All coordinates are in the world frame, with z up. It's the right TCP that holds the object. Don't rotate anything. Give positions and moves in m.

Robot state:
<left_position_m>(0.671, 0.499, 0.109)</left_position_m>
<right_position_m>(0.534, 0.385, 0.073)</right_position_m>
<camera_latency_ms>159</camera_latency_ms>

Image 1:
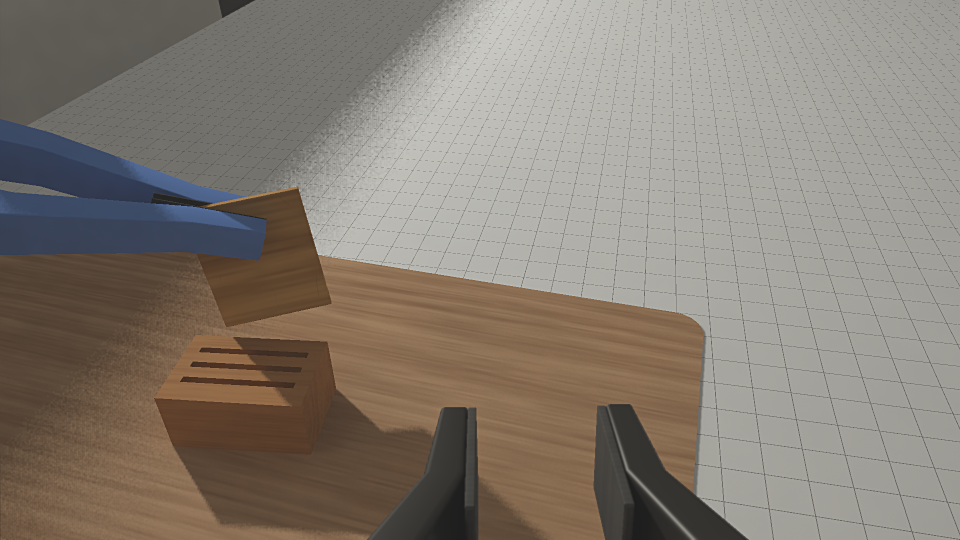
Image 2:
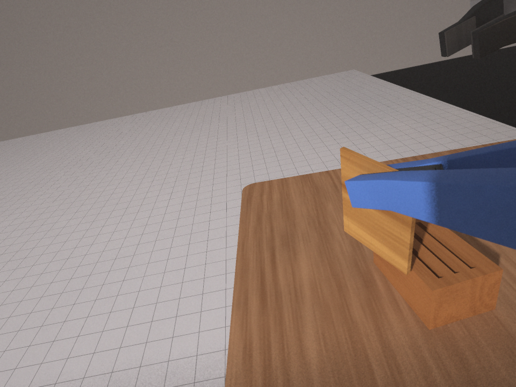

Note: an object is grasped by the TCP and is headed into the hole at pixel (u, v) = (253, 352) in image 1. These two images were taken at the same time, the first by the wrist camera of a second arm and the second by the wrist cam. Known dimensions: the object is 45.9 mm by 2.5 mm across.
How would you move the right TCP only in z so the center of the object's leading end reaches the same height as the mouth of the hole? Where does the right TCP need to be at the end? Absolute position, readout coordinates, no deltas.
(0.534, 0.385, 0.069)

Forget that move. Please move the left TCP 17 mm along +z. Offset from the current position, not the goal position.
(0.000, 0.000, 0.017)
